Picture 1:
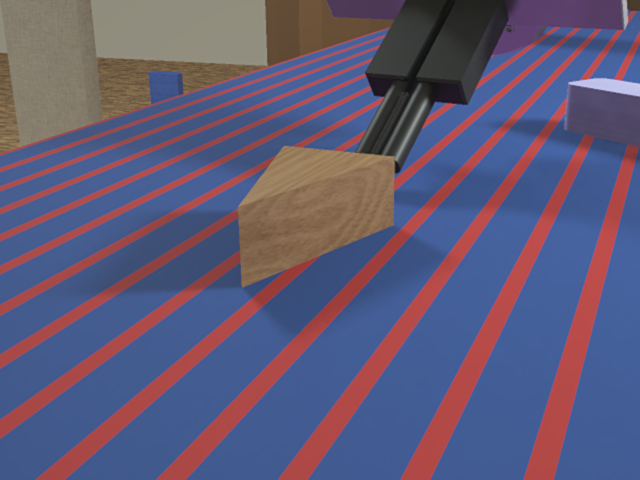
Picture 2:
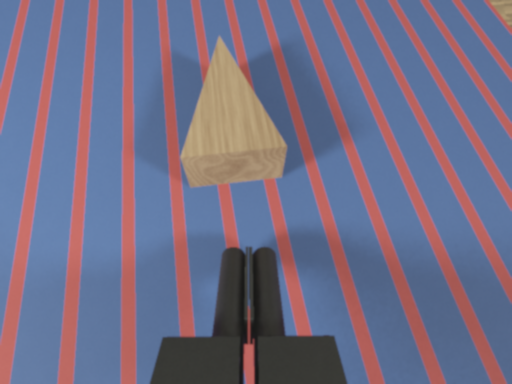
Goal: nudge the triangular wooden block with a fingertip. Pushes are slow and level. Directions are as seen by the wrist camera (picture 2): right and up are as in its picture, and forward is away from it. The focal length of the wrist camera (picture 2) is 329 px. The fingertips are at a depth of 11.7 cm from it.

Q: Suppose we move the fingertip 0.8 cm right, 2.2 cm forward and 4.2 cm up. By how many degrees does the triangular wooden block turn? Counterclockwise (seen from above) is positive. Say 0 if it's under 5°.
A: 14
